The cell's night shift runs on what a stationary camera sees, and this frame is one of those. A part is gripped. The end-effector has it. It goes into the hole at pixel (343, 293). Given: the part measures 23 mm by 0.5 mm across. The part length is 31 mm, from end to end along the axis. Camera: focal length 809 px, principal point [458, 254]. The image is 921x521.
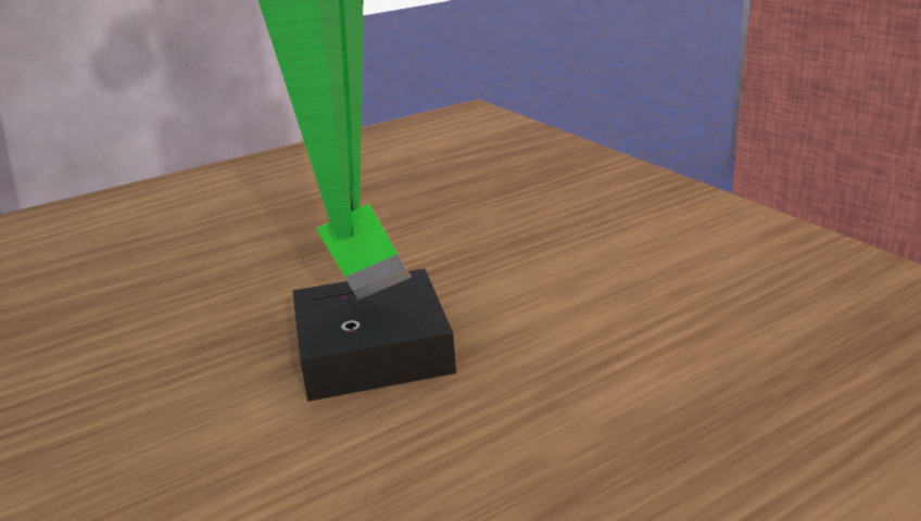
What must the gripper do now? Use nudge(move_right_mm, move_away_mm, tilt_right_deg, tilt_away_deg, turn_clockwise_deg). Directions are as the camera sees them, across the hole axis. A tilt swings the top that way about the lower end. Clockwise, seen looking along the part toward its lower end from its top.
nudge(-15.1, 9.7, 22, -13, -23)
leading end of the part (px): [384, 288]
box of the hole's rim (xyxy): [311, 287, 374, 299]
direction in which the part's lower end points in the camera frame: [0.46, 0.85, 0.26]
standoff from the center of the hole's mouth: 0.0052 m
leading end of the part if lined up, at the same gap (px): [341, 281]
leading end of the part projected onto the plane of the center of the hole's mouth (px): [385, 300]
